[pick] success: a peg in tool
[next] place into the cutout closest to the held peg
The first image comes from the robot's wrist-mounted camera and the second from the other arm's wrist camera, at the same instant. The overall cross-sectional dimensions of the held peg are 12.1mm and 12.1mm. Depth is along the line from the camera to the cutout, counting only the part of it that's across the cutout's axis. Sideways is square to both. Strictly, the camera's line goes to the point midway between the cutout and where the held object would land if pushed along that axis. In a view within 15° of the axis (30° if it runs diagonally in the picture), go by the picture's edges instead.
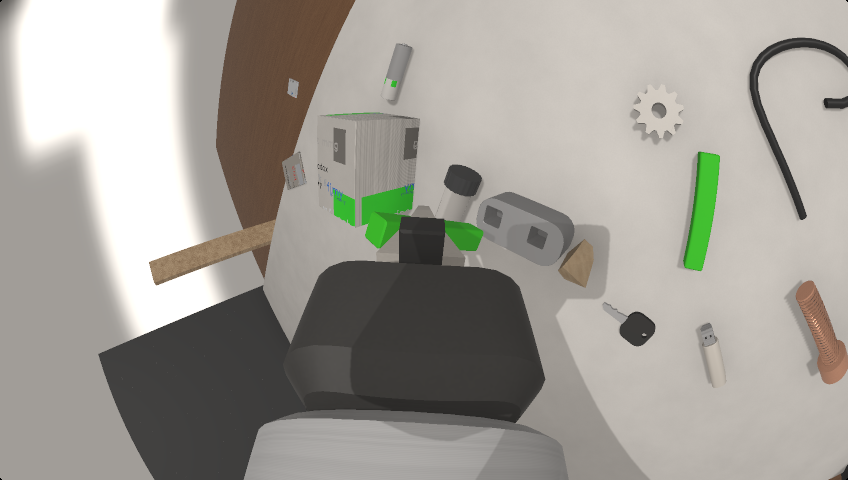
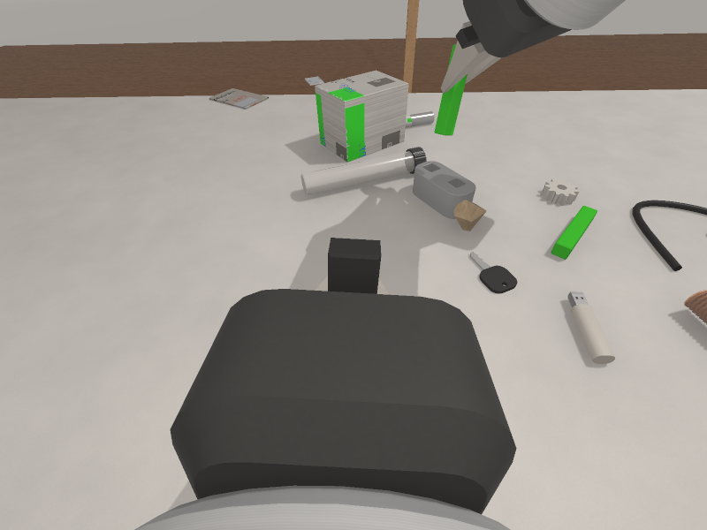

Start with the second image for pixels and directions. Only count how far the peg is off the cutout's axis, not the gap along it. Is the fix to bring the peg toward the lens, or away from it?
Away from the lens, 5.2 mm.
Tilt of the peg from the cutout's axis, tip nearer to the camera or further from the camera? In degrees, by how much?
19° nearer
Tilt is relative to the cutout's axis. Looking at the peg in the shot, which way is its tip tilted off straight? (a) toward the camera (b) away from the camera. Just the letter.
a
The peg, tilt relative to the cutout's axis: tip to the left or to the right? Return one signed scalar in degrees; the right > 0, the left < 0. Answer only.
-4
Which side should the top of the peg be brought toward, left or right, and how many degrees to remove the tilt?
Left, 4°
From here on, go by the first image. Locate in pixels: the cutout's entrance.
(492, 217)
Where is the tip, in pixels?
(473, 237)
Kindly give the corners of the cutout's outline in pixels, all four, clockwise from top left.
(486, 205), (502, 212), (498, 229), (482, 222)
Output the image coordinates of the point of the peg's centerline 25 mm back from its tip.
(441, 234)
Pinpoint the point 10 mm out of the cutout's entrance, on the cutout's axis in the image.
(484, 220)
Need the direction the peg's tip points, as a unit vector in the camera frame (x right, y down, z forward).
[0.73, 0.04, 0.68]
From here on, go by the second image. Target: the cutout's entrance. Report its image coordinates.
(431, 167)
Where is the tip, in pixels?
(443, 134)
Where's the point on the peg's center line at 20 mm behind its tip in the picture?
(449, 108)
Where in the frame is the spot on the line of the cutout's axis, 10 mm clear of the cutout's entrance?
(433, 157)
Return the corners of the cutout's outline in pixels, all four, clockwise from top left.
(422, 166), (432, 162), (441, 168), (431, 172)
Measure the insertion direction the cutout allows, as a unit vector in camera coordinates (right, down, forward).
[0.02, 0.70, 0.71]
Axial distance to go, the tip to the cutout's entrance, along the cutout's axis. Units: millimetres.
34.7 mm
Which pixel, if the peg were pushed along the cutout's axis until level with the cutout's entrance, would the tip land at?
(437, 170)
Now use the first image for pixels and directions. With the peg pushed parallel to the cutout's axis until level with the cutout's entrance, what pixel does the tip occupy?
(502, 221)
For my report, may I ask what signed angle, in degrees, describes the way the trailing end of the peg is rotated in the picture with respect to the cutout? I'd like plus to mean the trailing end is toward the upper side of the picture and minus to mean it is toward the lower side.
+19°
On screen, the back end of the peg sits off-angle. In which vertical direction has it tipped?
Up
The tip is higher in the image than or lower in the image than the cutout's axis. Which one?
lower
